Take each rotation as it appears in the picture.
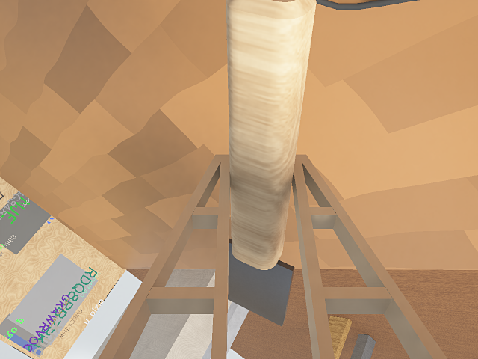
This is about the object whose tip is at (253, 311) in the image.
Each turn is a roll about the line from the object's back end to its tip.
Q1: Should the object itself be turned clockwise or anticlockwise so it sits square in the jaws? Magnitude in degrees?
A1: anticlockwise, 28°

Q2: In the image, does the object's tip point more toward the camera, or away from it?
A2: away
